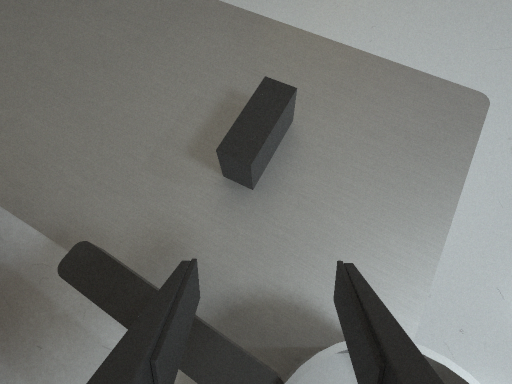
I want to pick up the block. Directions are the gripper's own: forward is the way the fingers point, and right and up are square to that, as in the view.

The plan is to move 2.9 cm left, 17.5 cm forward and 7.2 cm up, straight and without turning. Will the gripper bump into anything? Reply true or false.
true
